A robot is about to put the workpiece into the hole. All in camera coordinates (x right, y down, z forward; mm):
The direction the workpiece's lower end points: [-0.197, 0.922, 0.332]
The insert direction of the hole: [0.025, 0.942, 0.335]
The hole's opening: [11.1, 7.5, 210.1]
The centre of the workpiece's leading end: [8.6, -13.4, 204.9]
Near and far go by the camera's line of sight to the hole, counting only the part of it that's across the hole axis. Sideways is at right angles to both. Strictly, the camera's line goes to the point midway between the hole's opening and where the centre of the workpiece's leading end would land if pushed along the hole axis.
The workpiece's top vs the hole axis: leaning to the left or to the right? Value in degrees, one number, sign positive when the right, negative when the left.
13

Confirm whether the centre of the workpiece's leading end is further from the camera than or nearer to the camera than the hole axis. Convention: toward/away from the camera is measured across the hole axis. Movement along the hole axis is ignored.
further

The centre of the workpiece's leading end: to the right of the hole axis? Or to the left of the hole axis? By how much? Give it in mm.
2.0 mm left
